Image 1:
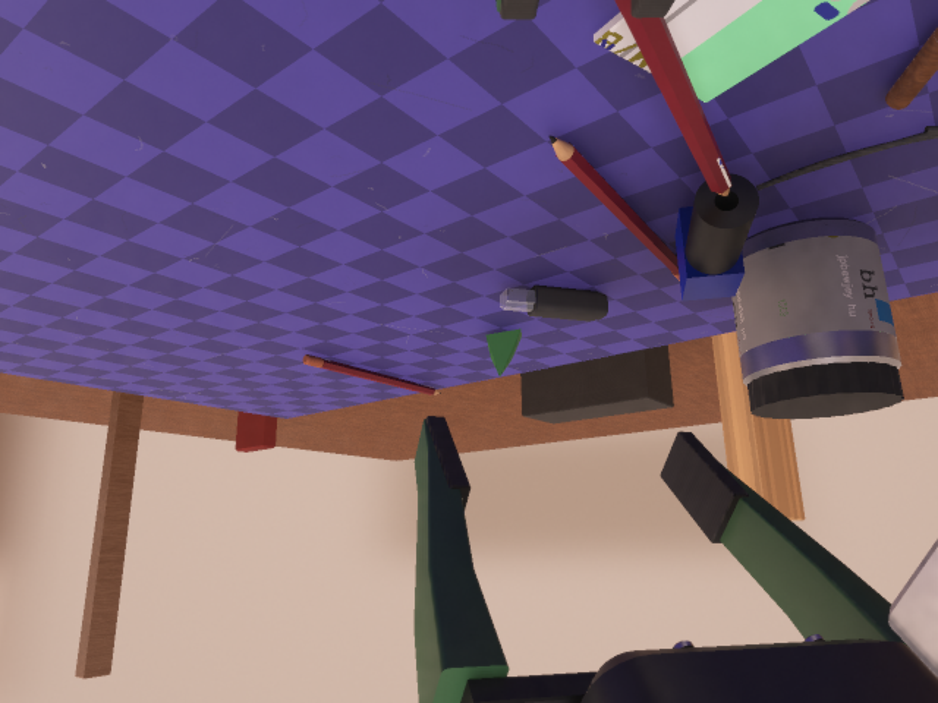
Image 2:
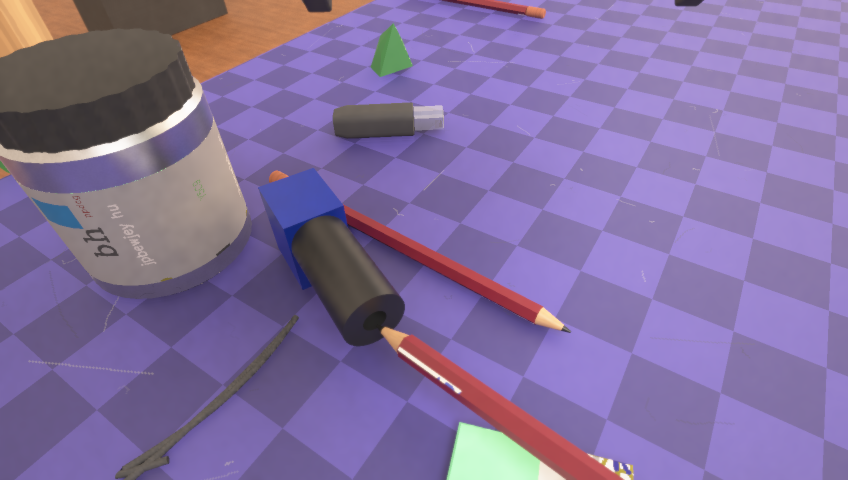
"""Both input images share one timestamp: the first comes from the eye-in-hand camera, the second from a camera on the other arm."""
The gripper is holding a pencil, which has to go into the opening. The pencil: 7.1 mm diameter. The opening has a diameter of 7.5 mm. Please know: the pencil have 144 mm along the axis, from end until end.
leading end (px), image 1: (726, 196)
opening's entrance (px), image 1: (726, 200)
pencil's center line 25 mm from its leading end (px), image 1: (712, 165)
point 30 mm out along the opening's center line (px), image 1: (740, 151)
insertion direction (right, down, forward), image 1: [0.22, 0.27, 0.94]
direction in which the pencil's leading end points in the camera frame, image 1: [0.49, 0.17, 0.85]
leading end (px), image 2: (377, 325)
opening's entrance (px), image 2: (374, 320)
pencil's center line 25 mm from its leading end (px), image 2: (444, 373)
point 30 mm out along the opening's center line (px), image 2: (431, 403)
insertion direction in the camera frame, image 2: [-0.53, -0.58, 0.62]
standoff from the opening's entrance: 1 mm
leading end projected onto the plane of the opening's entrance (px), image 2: (375, 322)
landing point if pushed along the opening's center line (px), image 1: (726, 198)
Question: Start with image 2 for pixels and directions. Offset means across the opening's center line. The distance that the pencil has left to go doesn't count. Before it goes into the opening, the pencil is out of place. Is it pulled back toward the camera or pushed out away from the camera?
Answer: Pushed out
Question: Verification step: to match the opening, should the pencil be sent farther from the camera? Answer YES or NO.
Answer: NO
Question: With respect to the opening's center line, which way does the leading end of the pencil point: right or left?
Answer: left
